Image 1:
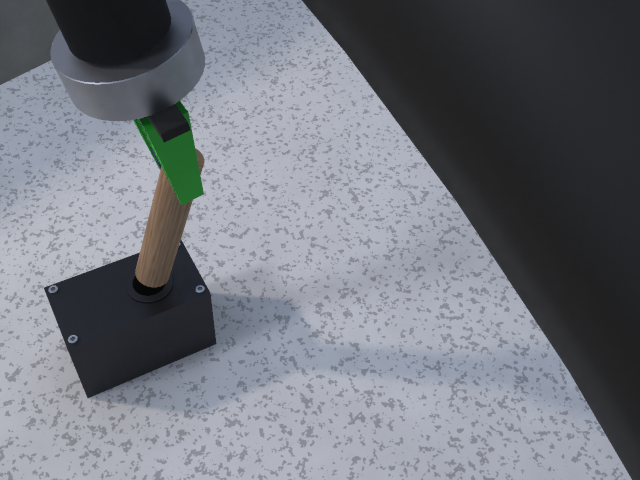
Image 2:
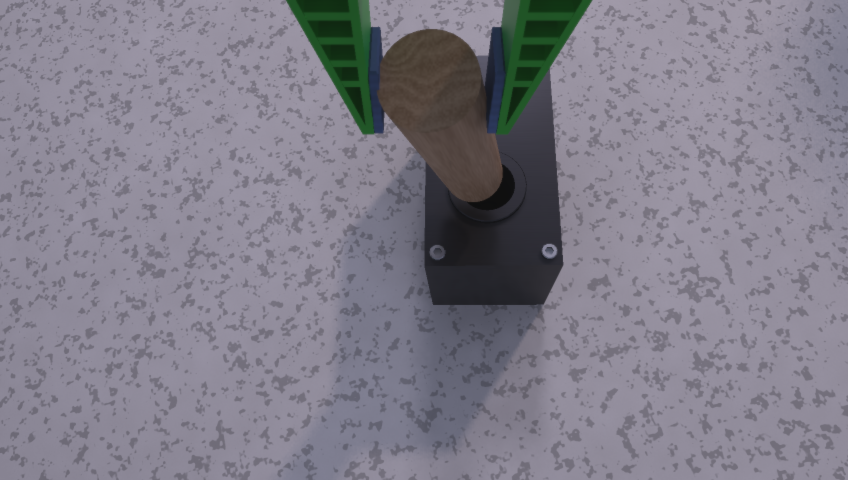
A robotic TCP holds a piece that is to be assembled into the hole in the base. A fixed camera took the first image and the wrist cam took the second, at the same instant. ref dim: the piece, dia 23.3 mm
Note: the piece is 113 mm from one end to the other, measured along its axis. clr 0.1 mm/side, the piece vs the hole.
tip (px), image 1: (152, 273)
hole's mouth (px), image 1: (149, 282)
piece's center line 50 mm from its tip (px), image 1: (165, 227)
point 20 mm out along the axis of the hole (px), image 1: (145, 264)
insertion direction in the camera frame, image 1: [-0.04, 0.63, 0.78]
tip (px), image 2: (473, 173)
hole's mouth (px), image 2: (487, 184)
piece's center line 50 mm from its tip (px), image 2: (459, 145)
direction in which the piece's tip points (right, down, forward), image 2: [0.17, 0.08, 0.98]
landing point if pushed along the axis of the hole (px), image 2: (473, 189)
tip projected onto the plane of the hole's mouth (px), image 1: (155, 287)
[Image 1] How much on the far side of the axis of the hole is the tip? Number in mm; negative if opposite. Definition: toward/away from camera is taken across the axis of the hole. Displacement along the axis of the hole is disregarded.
-5.4
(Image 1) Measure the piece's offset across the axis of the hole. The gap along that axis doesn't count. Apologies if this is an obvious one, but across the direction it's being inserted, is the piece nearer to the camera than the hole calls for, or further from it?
nearer
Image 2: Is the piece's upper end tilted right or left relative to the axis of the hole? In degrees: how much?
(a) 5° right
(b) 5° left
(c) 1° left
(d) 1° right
b
